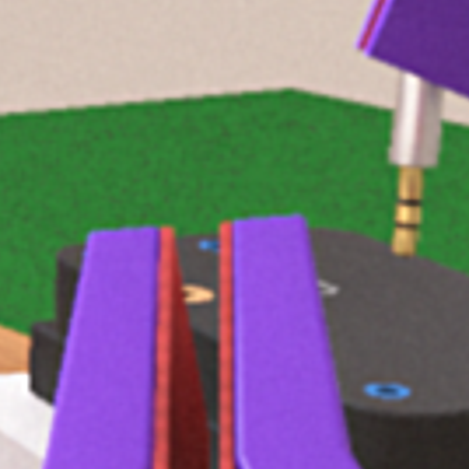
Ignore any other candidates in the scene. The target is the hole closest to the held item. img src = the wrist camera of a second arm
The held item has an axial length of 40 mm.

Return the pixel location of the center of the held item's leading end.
(404, 255)

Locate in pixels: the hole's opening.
(387, 391)

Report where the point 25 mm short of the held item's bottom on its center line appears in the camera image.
(420, 89)

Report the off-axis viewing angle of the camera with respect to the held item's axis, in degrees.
81 deg

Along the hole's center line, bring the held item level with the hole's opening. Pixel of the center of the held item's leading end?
(393, 402)

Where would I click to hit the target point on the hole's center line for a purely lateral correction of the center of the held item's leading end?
(397, 246)

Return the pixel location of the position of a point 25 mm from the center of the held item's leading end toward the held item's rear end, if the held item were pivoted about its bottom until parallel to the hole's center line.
(416, 89)

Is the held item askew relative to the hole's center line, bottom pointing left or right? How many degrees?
Left, 1 deg

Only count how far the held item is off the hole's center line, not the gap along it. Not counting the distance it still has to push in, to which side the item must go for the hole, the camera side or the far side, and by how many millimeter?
To the far side, 6.0 mm.
